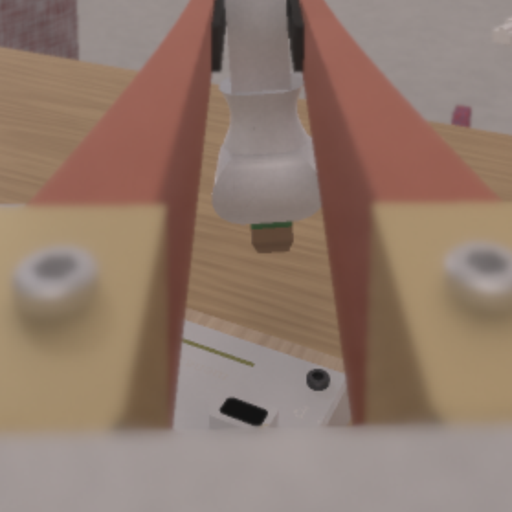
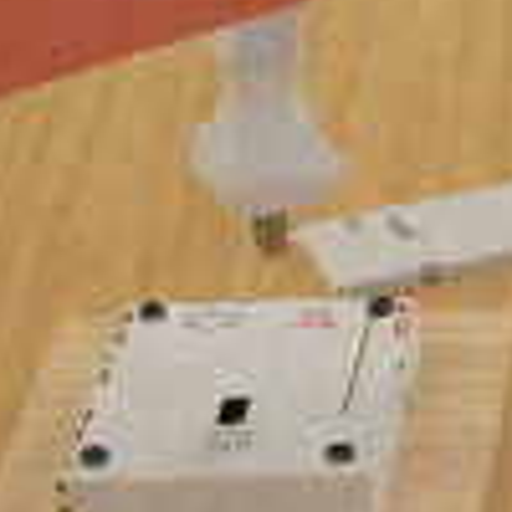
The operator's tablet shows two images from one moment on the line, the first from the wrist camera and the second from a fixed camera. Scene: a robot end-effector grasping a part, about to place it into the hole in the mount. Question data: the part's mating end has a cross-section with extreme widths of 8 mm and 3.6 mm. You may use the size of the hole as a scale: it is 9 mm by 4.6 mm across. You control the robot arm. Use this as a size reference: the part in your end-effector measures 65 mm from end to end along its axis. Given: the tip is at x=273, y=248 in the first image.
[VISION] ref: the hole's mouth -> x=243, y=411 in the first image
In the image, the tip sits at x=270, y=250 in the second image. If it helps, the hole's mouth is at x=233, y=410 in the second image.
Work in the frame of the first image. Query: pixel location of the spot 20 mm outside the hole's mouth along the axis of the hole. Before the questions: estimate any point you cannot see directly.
x=244, y=316
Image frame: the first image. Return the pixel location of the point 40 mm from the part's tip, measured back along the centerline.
x=259, y=45
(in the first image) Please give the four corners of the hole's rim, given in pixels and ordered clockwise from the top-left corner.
x=228, y=395, x=270, y=411, x=259, y=428, x=217, y=412
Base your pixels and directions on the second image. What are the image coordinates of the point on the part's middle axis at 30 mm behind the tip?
x=259, y=67
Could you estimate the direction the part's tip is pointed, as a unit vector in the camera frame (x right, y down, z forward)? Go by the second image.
[0.04, 0.95, 0.32]
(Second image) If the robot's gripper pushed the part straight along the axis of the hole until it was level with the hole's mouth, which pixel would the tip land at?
x=287, y=414
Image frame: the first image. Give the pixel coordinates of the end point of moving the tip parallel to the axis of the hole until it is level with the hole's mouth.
x=271, y=382
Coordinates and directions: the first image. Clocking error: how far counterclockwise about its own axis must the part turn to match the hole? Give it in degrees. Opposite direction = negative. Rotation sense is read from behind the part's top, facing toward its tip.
-26.0
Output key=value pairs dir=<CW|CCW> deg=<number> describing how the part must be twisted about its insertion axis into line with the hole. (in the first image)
dir=CW deg=26.0
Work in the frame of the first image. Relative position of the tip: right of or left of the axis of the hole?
Right
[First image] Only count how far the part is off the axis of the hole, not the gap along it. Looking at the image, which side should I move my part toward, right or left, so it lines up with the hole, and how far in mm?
Left, 5 mm
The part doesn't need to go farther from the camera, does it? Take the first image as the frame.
No, it doesn't.
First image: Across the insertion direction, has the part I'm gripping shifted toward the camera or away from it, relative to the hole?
It has shifted away from the camera.
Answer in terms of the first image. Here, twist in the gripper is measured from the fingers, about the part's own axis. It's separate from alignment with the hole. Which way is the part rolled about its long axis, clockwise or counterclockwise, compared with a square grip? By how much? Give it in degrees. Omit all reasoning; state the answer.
Clockwise, 1.4°
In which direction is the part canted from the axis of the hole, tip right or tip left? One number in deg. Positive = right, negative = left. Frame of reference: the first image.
+4.4
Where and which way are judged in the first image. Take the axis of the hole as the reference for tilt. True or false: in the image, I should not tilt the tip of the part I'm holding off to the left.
False
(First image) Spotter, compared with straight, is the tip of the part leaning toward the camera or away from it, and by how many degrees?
Toward the camera, 3.6°
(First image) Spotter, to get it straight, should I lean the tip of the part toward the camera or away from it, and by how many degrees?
Away from the camera, 3.6°
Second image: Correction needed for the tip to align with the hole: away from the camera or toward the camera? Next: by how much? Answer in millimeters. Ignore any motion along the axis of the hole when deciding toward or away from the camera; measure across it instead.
Away, 3 mm
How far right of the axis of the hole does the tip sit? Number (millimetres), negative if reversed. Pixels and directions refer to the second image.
+9
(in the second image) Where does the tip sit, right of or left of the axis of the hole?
Right
